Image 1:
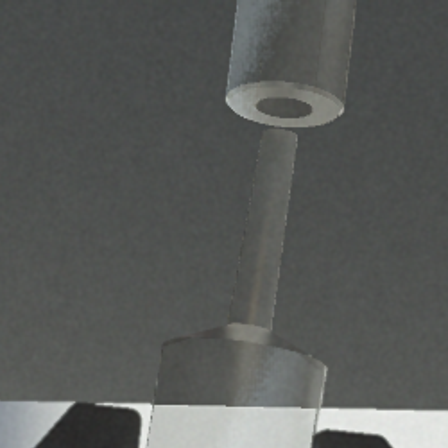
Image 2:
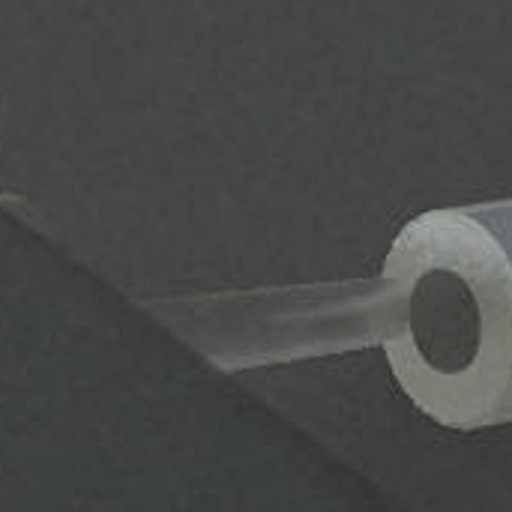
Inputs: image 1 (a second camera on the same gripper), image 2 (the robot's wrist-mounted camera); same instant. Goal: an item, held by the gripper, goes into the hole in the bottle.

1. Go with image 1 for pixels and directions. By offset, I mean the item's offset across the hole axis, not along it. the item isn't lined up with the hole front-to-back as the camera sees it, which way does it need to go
forward, toward the camera
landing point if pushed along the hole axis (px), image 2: (419, 304)
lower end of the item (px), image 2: (388, 309)
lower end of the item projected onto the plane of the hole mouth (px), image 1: (282, 115)
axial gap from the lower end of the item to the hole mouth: 0.21 cm
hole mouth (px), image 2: (444, 321)
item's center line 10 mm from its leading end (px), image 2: (239, 330)
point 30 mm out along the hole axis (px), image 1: (250, 392)
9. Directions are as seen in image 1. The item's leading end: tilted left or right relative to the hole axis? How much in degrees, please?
right, 2°
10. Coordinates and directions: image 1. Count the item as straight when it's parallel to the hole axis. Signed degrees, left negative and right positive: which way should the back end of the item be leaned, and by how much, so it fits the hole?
+2°
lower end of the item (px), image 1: (280, 135)
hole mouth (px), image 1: (284, 108)
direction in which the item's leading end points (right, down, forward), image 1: [0.16, -0.99, 0.03]
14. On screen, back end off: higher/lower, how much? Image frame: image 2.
Higher, 2°
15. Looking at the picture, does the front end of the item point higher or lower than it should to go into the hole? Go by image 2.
lower
